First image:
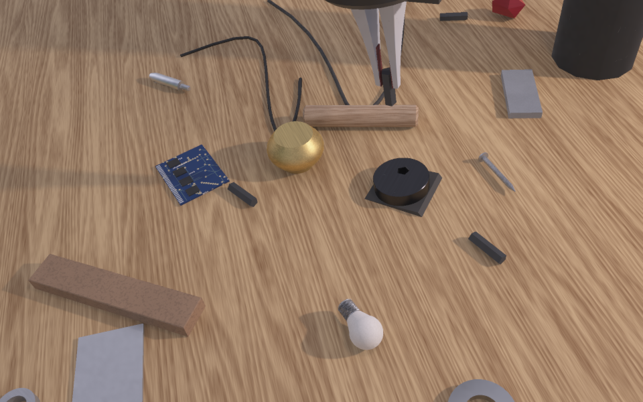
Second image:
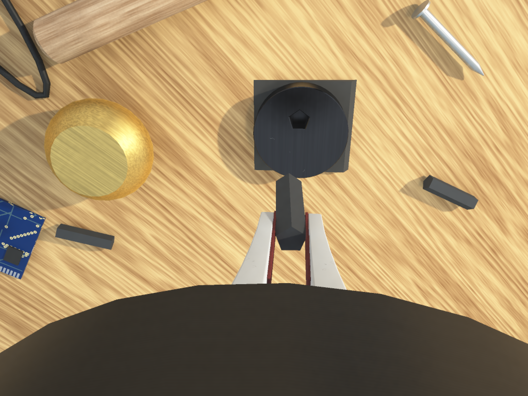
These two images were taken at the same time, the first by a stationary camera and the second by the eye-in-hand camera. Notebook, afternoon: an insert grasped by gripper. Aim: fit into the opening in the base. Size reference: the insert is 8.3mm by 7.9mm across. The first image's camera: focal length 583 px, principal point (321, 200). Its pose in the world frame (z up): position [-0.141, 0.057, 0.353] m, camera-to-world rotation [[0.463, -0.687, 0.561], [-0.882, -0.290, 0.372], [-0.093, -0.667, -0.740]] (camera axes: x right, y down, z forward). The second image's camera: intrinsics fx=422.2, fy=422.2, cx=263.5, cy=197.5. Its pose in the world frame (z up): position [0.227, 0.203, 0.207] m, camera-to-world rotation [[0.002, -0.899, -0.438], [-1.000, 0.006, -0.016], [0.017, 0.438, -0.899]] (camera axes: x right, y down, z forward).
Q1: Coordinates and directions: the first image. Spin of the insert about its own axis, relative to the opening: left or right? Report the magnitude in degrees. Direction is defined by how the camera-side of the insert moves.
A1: 0°
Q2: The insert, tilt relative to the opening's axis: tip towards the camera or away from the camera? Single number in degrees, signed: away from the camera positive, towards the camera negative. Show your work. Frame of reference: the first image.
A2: If it were straight, the insert would be seen about 54° from end-on
It's seen about 47° from end-on
Its rear end leans 54 - 47 = 7° towards the camera, so its tip points away from the camera
Final answer: 7
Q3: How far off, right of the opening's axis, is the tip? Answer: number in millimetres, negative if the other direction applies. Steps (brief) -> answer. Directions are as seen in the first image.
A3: Tip at (390, 102), opening at (403, 170)
Gap along the axis ≈ 69.2 mm
Pushed straight in, it lands at (398, 171)
Its miss has a component of 5.1 px left
Scale that way ≈ 1.24 px/mm
Offset = 5.1 / 1.24 = 4.1 mm
Final answer: -4.1
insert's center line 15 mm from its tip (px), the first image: (388, 86)
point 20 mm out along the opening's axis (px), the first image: (401, 152)
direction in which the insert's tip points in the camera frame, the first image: [0.18, 0.61, 0.78]
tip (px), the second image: (288, 184)
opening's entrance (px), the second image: (299, 120)
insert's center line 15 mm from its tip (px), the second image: (289, 210)
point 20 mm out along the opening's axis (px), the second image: (299, 133)
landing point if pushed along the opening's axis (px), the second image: (291, 124)
